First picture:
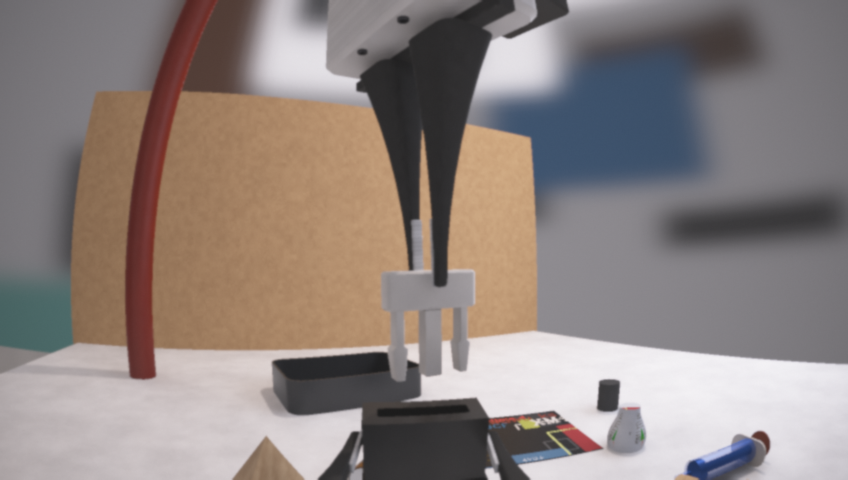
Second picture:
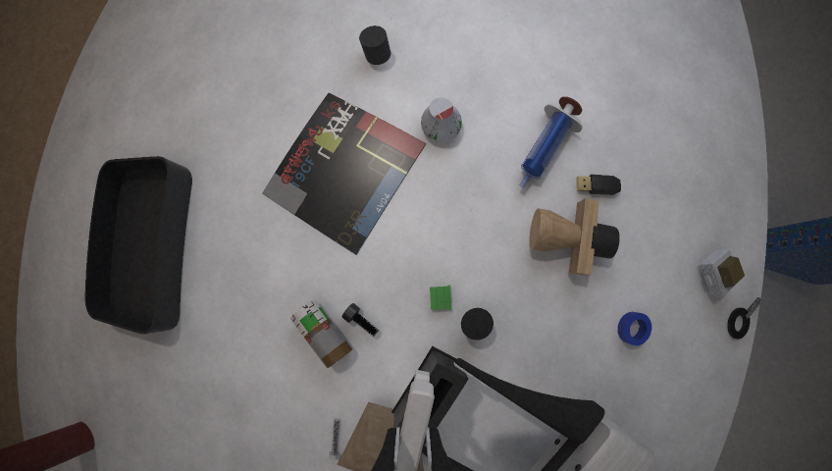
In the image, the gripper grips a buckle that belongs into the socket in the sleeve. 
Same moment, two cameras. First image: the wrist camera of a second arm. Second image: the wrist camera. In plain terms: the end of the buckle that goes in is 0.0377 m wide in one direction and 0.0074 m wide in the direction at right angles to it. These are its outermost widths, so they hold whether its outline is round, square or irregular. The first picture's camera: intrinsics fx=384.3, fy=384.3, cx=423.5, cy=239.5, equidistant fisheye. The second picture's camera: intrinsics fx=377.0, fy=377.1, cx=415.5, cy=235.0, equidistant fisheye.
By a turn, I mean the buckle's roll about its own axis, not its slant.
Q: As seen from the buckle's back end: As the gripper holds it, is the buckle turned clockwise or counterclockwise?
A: Clockwise

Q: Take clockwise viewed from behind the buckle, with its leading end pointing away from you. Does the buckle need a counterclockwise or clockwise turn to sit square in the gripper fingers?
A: Counterclockwise
